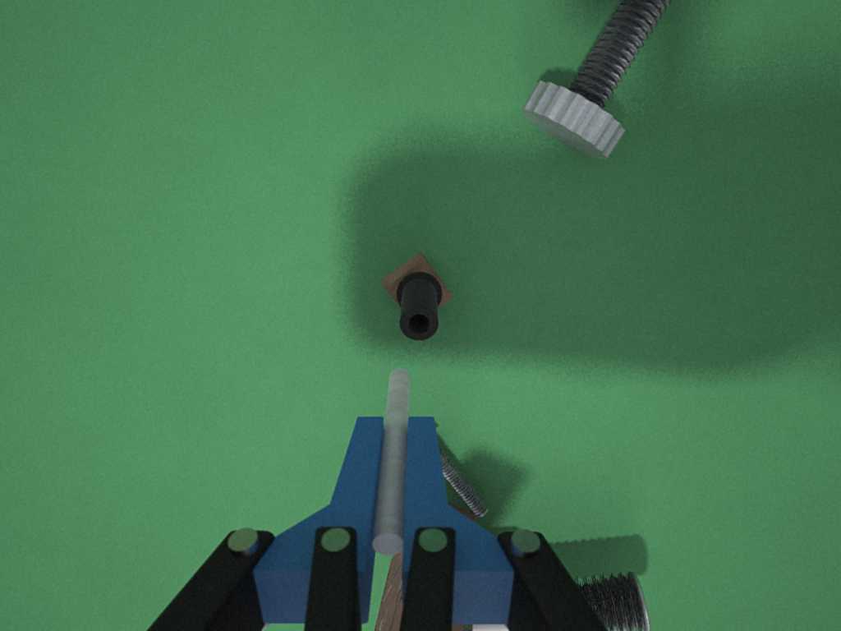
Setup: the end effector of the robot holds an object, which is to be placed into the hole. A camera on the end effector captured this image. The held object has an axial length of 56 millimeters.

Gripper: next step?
Move the object 5 mm to the right and 9 mm nearer to the camera. Then guide it straight in.
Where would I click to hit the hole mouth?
(419, 324)
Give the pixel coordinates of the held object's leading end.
(399, 377)
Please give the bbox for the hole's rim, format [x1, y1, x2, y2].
[408, 314, 429, 333]
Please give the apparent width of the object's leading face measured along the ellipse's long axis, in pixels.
20 px
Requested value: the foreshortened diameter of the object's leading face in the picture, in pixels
17 px
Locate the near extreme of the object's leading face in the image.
(400, 368)
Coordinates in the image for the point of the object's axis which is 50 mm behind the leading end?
(390, 519)
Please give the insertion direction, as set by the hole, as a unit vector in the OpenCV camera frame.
[0.00, -0.43, 0.90]
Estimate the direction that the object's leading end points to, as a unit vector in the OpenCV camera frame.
[0.00, -0.43, 0.90]
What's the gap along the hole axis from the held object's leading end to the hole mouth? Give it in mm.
16 mm
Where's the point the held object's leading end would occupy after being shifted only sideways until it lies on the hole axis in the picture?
(418, 350)
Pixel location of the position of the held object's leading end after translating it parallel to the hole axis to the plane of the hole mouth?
(401, 349)
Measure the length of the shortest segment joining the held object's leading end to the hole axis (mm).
10 mm
